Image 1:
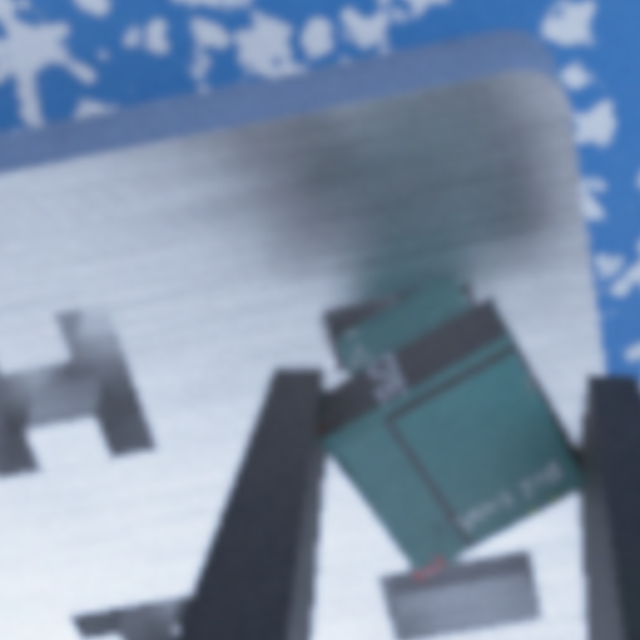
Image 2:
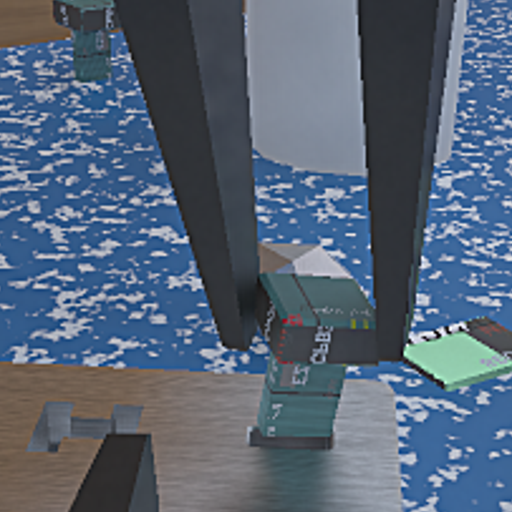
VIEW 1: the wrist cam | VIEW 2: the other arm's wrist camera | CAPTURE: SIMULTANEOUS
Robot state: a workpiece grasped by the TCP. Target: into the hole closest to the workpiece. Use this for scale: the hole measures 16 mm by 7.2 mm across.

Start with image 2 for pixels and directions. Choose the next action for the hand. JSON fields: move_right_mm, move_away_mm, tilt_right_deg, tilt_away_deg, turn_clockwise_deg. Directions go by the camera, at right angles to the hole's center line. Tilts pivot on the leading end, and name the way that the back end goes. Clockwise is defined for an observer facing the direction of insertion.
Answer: {"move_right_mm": -0.6, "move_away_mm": -1.3, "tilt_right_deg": -9, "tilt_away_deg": 1, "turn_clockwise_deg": 17}
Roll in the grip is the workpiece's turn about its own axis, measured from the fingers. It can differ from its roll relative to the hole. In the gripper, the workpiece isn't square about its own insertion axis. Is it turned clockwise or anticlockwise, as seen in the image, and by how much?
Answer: anticlockwise, 28.6°
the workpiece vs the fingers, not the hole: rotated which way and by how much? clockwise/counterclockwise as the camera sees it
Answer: counterclockwise, 28.6°
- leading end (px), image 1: [404, 323]
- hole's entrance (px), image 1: [400, 328]
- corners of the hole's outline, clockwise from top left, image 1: [321, 314], [467, 285], [478, 342], [335, 369]
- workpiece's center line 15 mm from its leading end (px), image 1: [434, 394]
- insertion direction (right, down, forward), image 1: [-0.04, -0.61, 0.79]
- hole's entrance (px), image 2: [290, 437]
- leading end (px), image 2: [293, 428]
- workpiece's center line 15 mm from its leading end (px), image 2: [308, 361]
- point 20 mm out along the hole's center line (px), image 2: [293, 344]
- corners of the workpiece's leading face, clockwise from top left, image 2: [256, 420], [323, 422], [331, 436], [262, 435]
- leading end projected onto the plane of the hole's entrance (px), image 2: [293, 434]
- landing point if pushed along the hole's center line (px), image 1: [403, 317]
